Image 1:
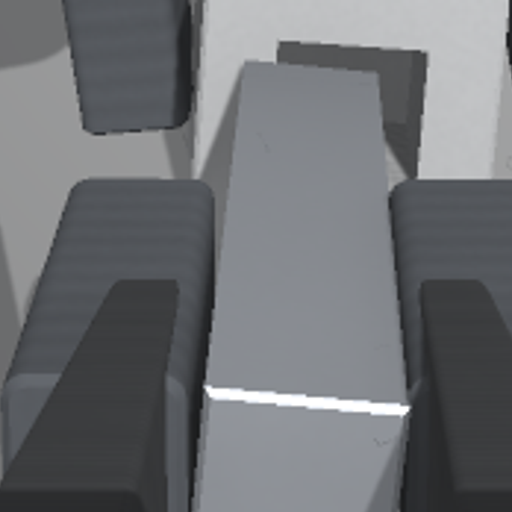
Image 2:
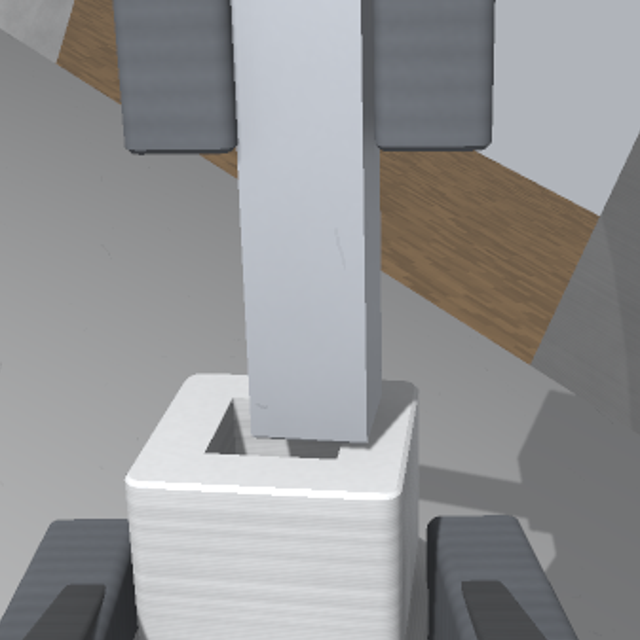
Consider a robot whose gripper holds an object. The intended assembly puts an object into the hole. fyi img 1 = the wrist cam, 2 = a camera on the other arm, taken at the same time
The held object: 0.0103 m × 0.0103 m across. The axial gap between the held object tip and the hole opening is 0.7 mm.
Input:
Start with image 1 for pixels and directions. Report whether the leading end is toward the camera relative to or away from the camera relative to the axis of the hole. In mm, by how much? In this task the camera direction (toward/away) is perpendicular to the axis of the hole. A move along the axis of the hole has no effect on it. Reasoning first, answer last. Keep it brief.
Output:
Image 1: leading end at (304, 127), hole at (347, 117)
Image 2: leading end at (318, 417), hole at (281, 426)
Let g be the gap along the axis, d the offset away from image 1's camera, and s the offset to the right in image 1
s ≈ -3.4 mm
In image 1 it looks 0.6 mm out along the axis: 0.34 g + 0.94 d + 0.03 s = 0.6
In image 2 it looks 0.7 mm out along the axis: 0.9 g + 0.43 d + 0.04 s = 0.7
Solving: g = 0.7 mm, d = 0.5 mm
Final answer: Away, 0.5 mm
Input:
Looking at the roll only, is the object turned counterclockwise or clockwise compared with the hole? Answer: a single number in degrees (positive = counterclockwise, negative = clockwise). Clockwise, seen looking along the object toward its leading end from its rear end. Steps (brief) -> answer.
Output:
Across its leading end, its midline runs from (238, 121) to (369, 134)
Matched to the hole, that would run from (238, 122) to (370, 132)
So it's rolled about 2° clockwise
Final answer: -2
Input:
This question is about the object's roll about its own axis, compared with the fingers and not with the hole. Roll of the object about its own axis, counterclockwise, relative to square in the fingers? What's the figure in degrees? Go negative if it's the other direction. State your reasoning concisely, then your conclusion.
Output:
Across its leading end, its midline runs from (238, 121) to (369, 134)
Square in the fingers, that would run from (238, 127) to (370, 127)
So it's rolled about 6° clockwise
Final answer: -6
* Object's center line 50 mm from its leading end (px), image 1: (297, 464)
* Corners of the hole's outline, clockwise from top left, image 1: (277, 40), (428, 51), (415, 193), (267, 182)
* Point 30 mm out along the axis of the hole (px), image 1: (355, 281)
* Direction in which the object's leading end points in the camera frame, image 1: [-0.01, -0.21, 0.98]
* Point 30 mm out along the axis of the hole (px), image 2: (268, 99)
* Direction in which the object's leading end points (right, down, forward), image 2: [0.03, 0.94, 0.34]
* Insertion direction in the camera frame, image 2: [0.03, 0.94, 0.34]
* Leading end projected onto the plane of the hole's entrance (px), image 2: (319, 424)
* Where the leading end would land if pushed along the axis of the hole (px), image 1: (304, 124)
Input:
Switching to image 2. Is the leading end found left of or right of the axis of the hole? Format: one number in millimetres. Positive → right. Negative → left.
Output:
3.4
